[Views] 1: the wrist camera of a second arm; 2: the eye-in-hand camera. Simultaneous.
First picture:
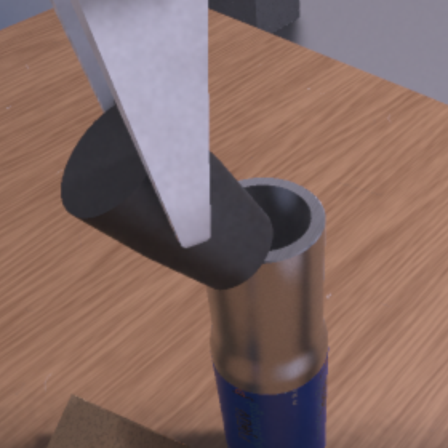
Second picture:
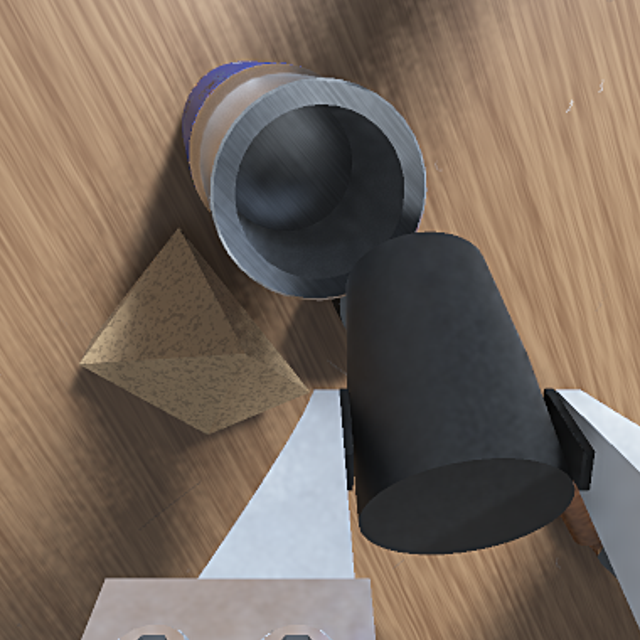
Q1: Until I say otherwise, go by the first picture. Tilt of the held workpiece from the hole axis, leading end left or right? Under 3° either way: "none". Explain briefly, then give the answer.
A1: Leading end at (234, 247)
30 mm back along its center line: (137, 174)
If it were straight, that would be at (221, 131)
The difference has a component of 87.3 px left
At about 5.41 px/mm, that's 87.3 / 5.41 = 16.1 mm
Its back end leans asin(16.1 / 30) = 32° that way, so its leading end points right
Answer: right
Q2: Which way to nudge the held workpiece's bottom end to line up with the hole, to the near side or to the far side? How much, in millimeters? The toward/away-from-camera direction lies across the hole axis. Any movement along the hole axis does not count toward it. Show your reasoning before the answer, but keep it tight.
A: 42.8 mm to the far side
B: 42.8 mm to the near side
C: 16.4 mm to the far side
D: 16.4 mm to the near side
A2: The first picture: leading end at (234, 247), hole at (260, 216)
The second picture: leading end at (415, 282), hole at (321, 194)
Let g be the gap along the axis, d the offset away from the first picture's camera, and s the offset to the right in the first picture
s ≈ -6.8 mm
In the first picture it looks -6.4 mm out along the axis: 0.76 g + 0.65 d + 0.02 s = -6.4
In the second picture it looks 18.6 mm out along the axis: 0.23 g - 0.91 d - 0.35 s = 18.6
Solving: g = 5.8 mm, d = -16.4 mm
Answer: C
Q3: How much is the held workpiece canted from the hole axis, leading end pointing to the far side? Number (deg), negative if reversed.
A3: 10
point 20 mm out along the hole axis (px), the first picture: (256, 148)
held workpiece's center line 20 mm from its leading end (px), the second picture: (440, 396)
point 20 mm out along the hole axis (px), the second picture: (350, 220)
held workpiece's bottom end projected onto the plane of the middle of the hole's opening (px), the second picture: (405, 272)
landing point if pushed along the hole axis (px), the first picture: (236, 266)
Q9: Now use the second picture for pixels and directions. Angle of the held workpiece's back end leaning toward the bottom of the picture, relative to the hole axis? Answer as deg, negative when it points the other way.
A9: 34
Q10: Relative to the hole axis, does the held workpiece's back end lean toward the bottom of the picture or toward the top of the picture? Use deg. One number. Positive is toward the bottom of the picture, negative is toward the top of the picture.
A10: 34
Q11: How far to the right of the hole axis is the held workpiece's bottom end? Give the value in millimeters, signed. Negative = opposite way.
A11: 13.0
